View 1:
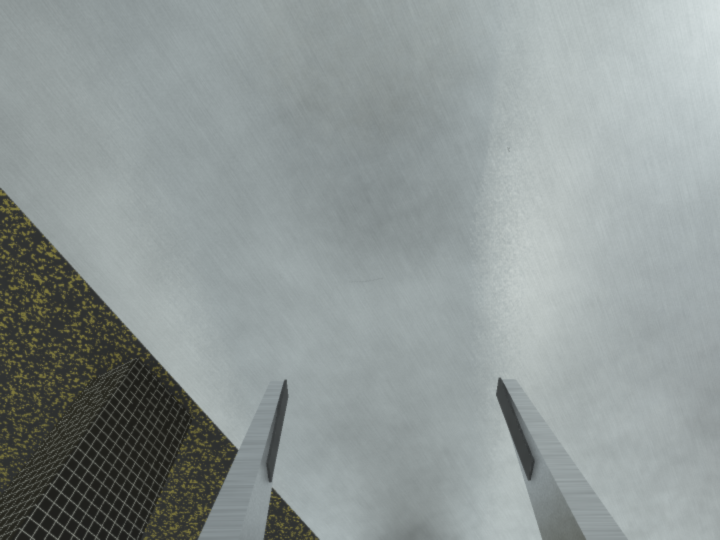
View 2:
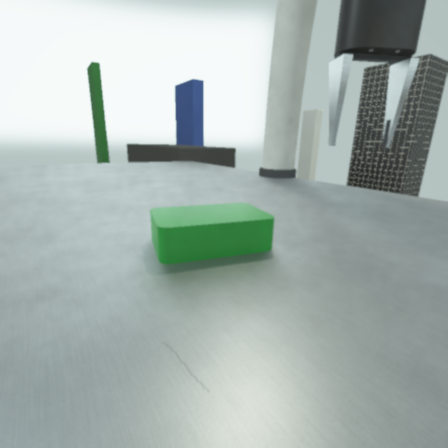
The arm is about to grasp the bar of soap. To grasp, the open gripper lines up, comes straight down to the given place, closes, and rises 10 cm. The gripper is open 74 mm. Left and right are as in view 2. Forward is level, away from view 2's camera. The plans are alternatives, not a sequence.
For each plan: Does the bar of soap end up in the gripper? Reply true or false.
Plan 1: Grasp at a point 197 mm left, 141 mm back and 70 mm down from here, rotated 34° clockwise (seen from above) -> false
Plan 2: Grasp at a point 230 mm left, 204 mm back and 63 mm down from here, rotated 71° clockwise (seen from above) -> true
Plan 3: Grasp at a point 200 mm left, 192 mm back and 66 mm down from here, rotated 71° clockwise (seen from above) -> true
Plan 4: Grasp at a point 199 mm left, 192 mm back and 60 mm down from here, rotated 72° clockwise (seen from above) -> true
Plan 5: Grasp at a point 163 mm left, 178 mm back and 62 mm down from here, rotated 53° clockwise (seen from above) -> false
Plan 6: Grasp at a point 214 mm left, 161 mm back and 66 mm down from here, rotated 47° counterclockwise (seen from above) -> false
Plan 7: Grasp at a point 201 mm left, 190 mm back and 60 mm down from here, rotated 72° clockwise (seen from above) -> true
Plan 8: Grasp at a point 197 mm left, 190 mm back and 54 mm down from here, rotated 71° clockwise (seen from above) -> true
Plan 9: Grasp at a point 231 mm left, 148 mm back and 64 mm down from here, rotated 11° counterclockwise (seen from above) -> false
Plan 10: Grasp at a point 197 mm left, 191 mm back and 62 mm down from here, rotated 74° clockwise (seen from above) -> true
